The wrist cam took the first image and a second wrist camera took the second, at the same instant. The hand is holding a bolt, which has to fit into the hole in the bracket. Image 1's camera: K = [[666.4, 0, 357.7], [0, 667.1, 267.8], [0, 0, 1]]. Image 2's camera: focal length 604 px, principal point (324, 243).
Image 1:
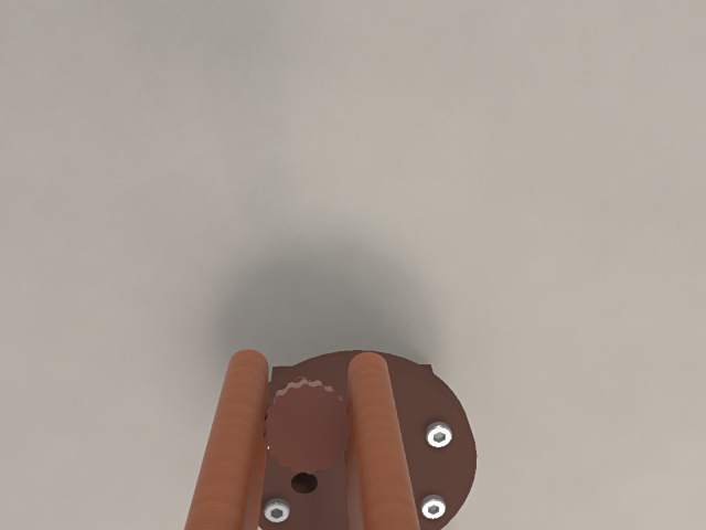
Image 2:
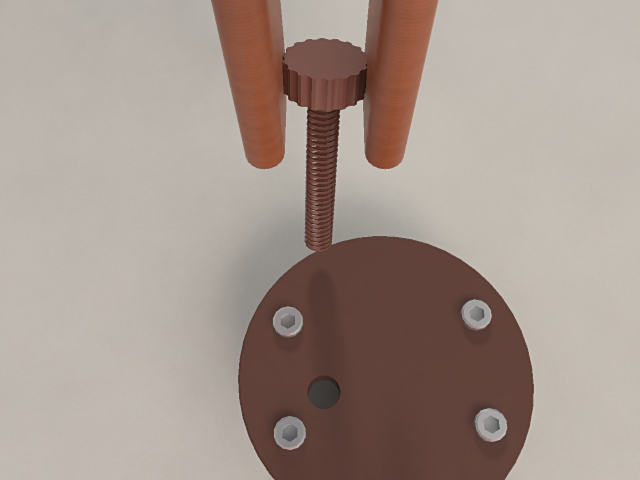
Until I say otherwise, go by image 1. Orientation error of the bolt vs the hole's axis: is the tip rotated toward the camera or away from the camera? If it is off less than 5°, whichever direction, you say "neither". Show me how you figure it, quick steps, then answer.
If it were straight, the bolt would be seen about 33° from end-on
It's seen about 9° from end-on
Its tail end leans 33 - 9 = 24° toward the camera, so its tip points away from the camera
So: away
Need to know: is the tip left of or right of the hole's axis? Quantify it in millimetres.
1.5 mm left
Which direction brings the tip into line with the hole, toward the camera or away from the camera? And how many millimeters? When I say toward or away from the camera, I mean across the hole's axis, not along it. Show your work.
Tip at (301, 389), hole at (304, 483)
Gap along the axis ≈ 4.8 mm
Pushed straight in, it lands at (302, 377)
Its miss has a component of 105.4 px toward the camera
Scale that way ≈ 3.45 px/mm
Offset = 105.4 / 3.45 = 30.6 mm
So: 30.6 mm away
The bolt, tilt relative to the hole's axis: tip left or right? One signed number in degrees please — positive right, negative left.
-2
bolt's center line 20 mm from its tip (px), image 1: (304, 404)
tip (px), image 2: (318, 242)
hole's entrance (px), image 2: (323, 392)
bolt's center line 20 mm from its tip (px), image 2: (321, 166)
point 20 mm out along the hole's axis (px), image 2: (323, 377)
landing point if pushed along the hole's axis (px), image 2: (318, 250)
